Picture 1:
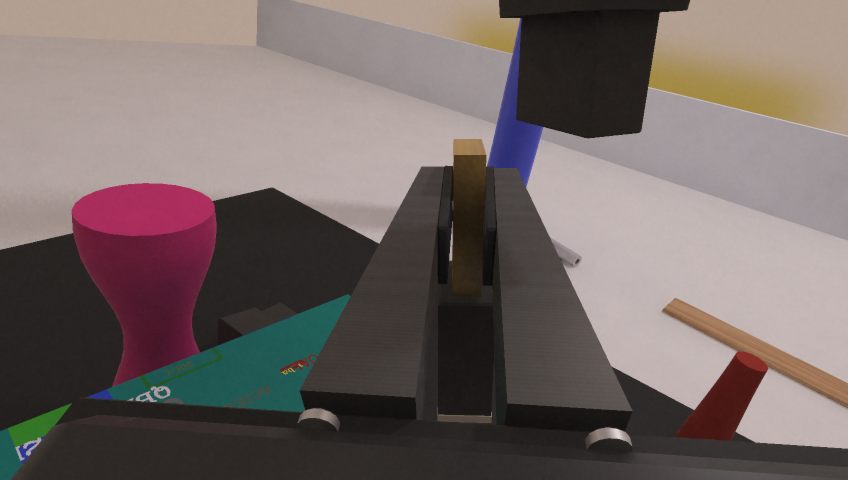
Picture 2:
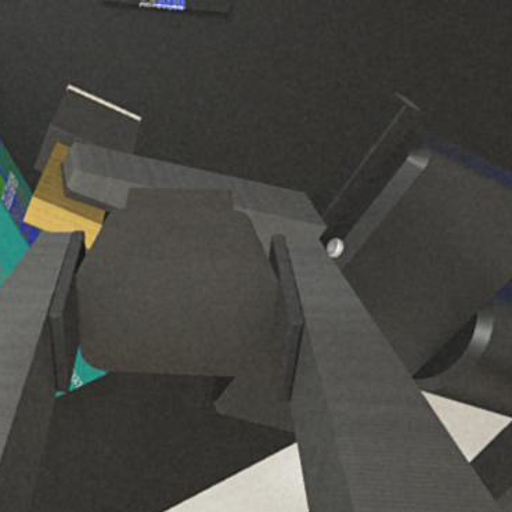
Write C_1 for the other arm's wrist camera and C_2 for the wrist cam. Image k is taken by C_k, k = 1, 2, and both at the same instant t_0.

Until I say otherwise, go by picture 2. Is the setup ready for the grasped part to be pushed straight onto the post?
No. Turn the grasped part 24 degrees clockwise, as seen from its rear end. Move the grasped part 25.3 mm left and 12.6 mm farther from the camera. Then guide it straight on.
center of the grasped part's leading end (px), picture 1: (573, 125)
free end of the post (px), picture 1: (468, 146)
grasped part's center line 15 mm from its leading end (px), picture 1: (582, 36)
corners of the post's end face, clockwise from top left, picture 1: (453, 139), (481, 138), (486, 154), (453, 154)
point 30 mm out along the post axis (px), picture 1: (471, 2)
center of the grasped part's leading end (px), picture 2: (179, 212)
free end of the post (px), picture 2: (62, 223)
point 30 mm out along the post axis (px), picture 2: (38, 292)
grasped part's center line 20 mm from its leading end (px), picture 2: (176, 259)
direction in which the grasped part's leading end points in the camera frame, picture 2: [0.10, -0.59, 0.80]
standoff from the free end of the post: 8.3 mm
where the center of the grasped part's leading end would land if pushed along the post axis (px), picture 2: (179, 196)
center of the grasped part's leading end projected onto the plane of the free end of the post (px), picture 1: (568, 170)
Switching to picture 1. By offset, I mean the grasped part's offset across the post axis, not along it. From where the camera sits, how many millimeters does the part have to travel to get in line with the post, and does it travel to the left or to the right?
20.7 mm, to the left
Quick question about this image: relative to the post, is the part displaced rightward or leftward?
It's displaced rightward.
